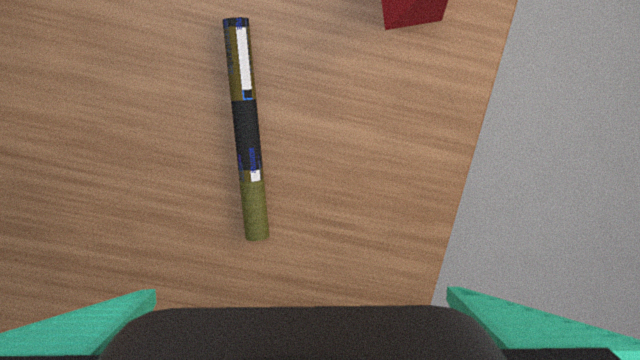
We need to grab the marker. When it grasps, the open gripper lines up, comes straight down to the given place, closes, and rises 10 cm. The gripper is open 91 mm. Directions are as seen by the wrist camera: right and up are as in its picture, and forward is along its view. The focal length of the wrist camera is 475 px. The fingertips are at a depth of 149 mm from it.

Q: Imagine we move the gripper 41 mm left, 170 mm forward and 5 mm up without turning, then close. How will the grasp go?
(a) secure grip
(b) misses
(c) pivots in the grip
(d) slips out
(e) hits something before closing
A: a

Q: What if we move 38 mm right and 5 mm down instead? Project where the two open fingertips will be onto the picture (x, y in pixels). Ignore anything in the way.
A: (277, 311) and (565, 307)

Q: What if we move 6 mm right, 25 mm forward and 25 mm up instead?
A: (195, 211) and (443, 210)

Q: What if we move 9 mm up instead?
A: (155, 267) and (446, 264)

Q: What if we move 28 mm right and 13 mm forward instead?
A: (251, 286) and (517, 284)

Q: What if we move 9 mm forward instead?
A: (165, 289) and (439, 286)

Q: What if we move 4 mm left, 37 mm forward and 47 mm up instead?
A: (178, 150) and (411, 151)

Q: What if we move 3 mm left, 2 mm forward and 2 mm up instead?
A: (147, 286) and (433, 283)
